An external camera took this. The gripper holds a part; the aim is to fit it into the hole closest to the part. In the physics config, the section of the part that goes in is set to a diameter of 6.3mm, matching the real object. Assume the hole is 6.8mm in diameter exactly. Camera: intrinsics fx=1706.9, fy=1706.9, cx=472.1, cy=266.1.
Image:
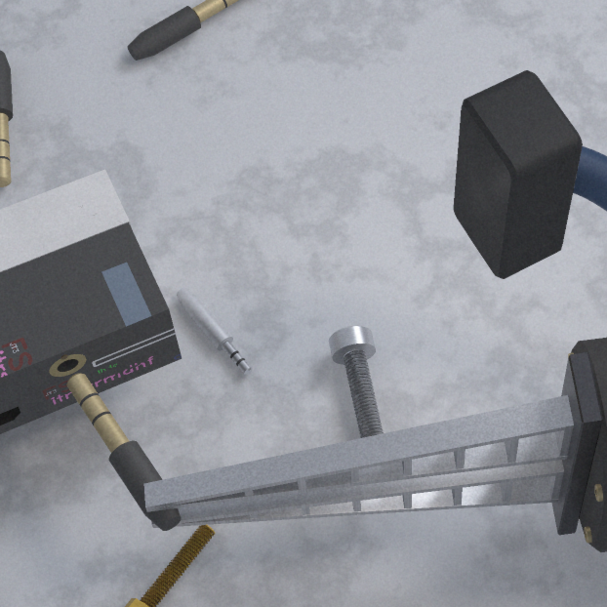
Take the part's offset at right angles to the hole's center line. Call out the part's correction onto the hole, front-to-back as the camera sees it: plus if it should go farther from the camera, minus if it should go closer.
+4 mm
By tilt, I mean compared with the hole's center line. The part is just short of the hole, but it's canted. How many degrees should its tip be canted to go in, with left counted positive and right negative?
-9°
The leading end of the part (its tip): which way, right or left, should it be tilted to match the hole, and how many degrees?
Right, 9°
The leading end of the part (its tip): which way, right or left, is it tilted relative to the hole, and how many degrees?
Left, 9°
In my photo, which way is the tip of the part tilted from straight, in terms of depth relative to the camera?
Away from the camera
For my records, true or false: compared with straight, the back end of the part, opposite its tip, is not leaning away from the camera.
True
